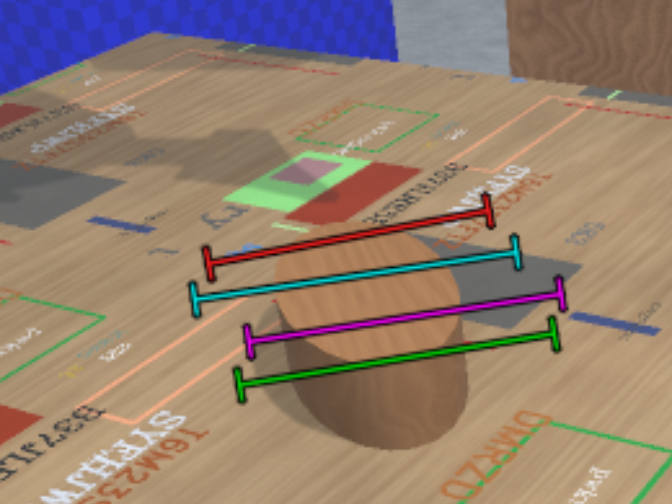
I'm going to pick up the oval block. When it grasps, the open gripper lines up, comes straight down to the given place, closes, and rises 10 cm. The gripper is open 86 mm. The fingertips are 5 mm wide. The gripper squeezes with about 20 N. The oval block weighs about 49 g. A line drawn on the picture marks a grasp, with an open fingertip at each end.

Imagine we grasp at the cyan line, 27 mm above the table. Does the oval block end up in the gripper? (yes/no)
no
